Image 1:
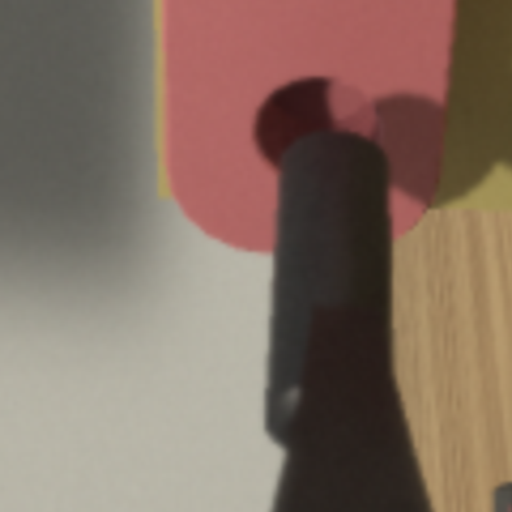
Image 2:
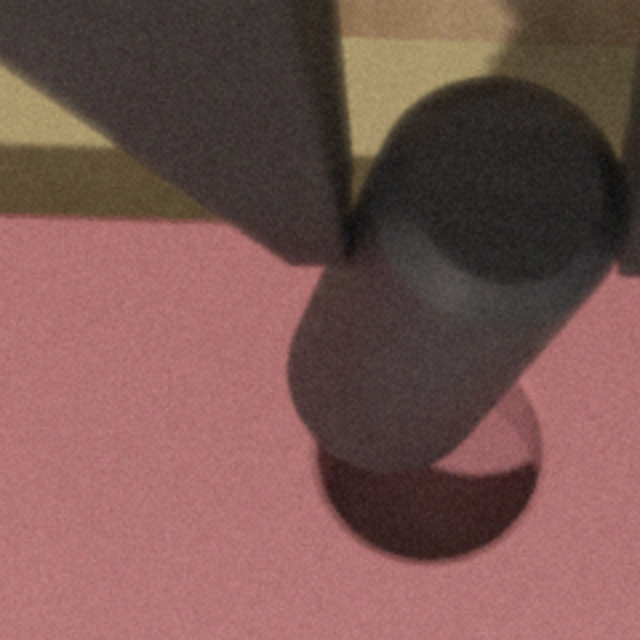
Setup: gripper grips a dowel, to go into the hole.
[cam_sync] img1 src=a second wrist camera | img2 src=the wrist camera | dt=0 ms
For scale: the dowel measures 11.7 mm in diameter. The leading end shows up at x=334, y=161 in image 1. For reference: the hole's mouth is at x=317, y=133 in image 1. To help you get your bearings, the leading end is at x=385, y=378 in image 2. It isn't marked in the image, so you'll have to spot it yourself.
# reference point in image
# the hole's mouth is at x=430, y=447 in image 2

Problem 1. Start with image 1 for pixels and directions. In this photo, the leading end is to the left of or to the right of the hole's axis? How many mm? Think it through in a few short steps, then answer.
Leading end at x=334, y=161, hole at x=317, y=133
Gap along the axis ≈ 9.6 mm
Pushed straight in, it lands at x=335, y=114
Its miss has a component of 17.2 px to the right
Scale that way ≈ 8.96 px/mm
Offset = 17.2 / 8.96 = 1.9 mm
Final answer: 1.9 mm right
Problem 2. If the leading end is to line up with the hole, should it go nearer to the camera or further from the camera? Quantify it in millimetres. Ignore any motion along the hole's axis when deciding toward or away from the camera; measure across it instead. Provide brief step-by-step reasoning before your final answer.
Image 1: leading end at x=334, y=161, hole at x=317, y=133
Image 2: leading end at x=385, y=378, hole at x=430, y=447
Let g be the gap along the axis, d the offset away from image 1's camera, and s the offset to the right in image 1
s ≈ 1.9 mm
In image 1 it looks 2.9 mm out along the axis: 0.53 g + 0.85 d - 0.01 s = 2.9
In image 2 it looks -2.4 mm across the axis (right is positive): 1.0 d + 0.06 s = -2.4
Solving: g = 9.5 mm, d = -2.5 mm
Final answer: 2.5 mm further
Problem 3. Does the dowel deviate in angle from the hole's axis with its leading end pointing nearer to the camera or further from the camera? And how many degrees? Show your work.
If it were straight, the dowel would be seen about 33° from end-on
It's seen about 43° from end-on
Its rear end leans 43 - 33 = 10° further from the camera, so its leading end points nearer to the camera
Final answer: 10° nearer
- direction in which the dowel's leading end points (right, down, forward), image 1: [0.01, -0.60, 0.80]
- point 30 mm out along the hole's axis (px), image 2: x=423, y=316
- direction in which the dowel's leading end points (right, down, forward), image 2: [-0.20, 0.23, 0.95]
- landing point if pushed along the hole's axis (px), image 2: x=389, y=416
